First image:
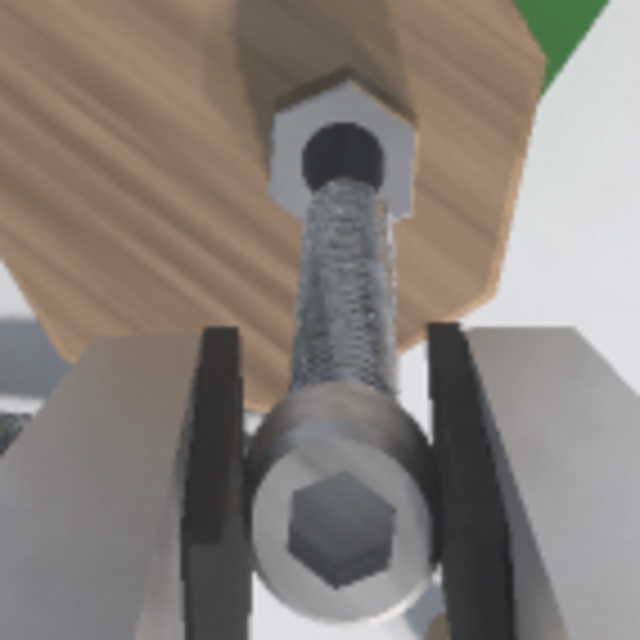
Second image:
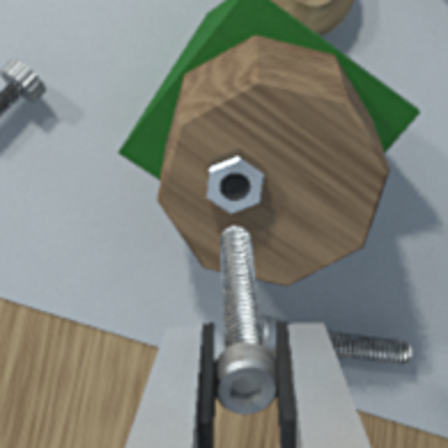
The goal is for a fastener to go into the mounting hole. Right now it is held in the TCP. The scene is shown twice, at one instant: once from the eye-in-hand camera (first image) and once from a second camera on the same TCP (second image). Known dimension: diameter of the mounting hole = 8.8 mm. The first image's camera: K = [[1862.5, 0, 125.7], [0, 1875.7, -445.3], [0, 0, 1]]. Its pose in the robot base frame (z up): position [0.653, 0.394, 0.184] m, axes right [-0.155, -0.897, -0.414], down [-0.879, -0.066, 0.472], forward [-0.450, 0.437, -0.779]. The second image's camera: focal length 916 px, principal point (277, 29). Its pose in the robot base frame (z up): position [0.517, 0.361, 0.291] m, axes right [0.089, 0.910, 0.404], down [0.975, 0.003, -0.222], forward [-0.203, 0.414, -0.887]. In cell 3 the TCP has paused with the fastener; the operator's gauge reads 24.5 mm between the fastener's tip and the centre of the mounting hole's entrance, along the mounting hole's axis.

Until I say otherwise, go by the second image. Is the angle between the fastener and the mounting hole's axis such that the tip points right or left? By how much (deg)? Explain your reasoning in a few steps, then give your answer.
Tip at (235, 239)
50 mm back along its center line: (245, 369)
If it were straight, that would be at (235, 370)
The difference has a component of 9.8 px right
At about 5.1 px/mm, that's 9.8 / 5.1 = 1.9 mm
Its back end leans asin(1.9 / 50) = 2° that way, so its tip points left
=> left, 2°
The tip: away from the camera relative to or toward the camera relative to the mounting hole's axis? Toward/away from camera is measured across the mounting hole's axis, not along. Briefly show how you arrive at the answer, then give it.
The second image: tip at (235, 239), mounting hole at (235, 186)
The first image: tip at (348, 221), mounting hole at (343, 164)
Let g be the gap along the axis, d the offset away from the second image's camera, and s the offset to the right in the second image
s ≈ 0.2 mm
In the second image it looks 13.1 mm out along the axis: 0.45 g + 0.89 d = 13.1
In the first image it looks 4.8 mm out along the axis: 0.28 g - 0.96 d - 0.05 s = 4.8
Solving: g = 24.7 mm, d = 2.2 mm
=> away
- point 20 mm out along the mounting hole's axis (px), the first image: (349, 229)
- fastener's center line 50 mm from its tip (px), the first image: (342, 482)
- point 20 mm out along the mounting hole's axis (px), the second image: (234, 223)
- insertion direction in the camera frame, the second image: [-0.04, -0.29, 0.95]
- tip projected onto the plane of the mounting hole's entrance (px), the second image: (235, 194)
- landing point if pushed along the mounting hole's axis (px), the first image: (340, 143)
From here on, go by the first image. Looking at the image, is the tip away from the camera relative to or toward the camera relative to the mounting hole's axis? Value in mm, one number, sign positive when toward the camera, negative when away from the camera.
2.2
